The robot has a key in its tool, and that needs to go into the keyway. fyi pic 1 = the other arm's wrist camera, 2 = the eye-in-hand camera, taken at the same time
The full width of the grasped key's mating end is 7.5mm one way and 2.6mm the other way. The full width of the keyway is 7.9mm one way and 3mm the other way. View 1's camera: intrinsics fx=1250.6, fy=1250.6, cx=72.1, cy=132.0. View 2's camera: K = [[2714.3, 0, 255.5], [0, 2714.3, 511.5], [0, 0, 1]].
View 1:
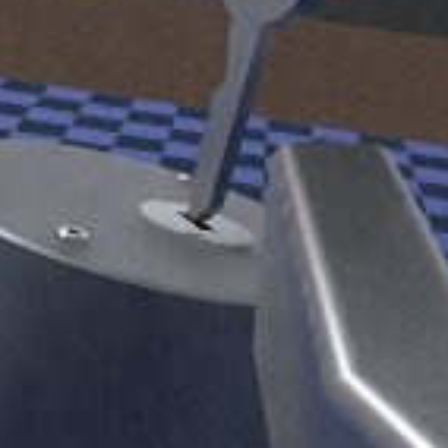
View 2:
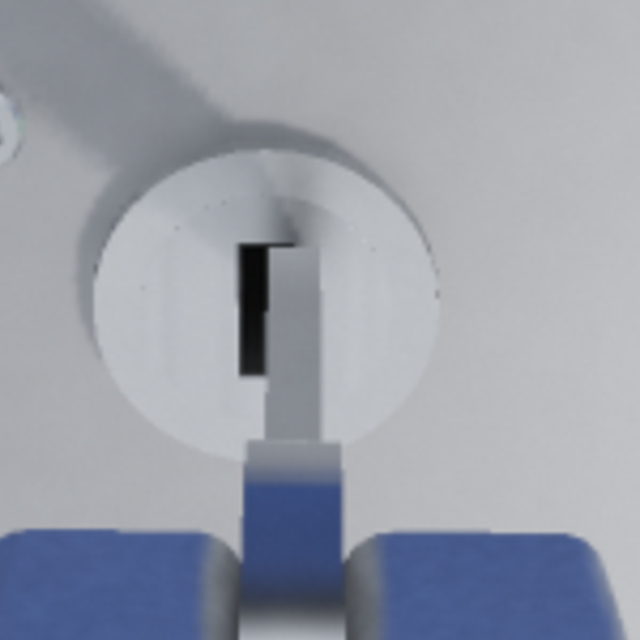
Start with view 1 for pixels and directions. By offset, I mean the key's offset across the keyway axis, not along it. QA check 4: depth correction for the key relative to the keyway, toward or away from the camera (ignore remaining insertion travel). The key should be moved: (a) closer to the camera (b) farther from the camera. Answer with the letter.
b
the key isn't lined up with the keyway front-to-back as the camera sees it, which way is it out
forward, toward the camera
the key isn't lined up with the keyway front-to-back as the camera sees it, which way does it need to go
back, away from the camera
